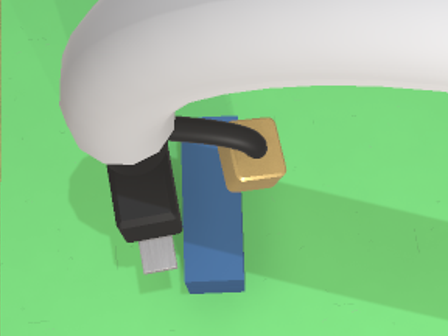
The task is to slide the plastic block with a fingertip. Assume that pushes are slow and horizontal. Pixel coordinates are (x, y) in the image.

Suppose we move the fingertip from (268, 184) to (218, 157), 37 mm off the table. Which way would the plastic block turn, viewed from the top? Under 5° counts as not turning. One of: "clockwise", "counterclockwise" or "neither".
counterclockwise
